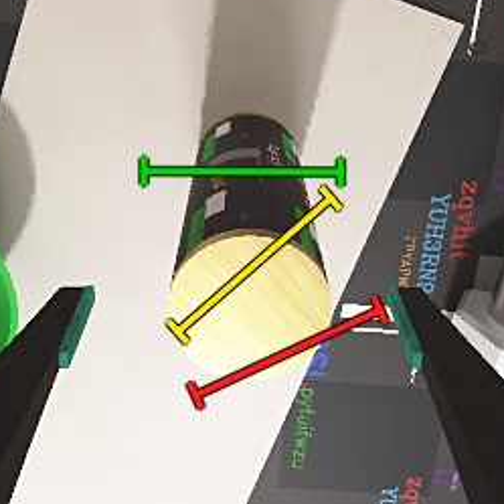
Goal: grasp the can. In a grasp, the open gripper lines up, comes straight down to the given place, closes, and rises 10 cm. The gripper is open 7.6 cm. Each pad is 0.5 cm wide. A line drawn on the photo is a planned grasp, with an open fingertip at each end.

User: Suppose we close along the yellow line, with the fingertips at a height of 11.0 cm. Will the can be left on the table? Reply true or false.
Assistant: false
